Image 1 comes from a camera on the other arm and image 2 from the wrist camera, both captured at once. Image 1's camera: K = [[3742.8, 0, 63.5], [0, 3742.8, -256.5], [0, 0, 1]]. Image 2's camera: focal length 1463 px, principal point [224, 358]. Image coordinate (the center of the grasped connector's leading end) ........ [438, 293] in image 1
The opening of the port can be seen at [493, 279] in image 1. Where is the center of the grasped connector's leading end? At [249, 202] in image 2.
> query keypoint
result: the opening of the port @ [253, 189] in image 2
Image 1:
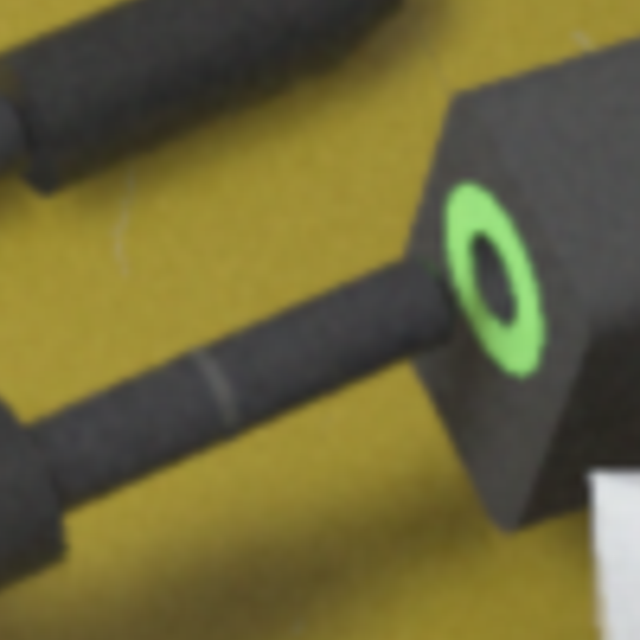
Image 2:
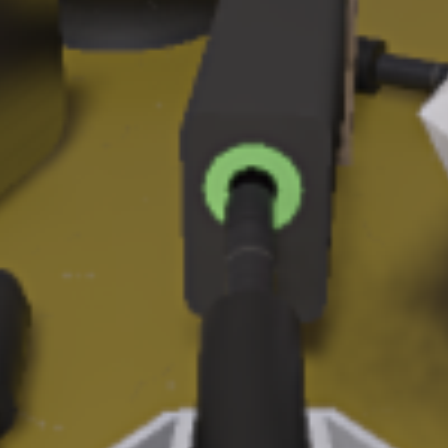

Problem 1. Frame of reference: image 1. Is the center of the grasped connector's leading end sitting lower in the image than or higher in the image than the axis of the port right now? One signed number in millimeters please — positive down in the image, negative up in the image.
-0.2
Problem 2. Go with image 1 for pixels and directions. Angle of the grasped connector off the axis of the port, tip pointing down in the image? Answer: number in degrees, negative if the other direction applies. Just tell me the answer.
-6
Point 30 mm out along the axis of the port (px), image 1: [70, 416]
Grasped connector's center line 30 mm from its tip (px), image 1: [26, 477]
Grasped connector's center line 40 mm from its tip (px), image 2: [250, 385]
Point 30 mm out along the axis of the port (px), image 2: [231, 305]
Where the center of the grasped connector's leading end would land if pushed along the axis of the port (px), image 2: [252, 188]
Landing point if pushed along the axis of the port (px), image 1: [493, 276]
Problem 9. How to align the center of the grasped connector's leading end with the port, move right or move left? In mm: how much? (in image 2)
Right, 0.1 mm
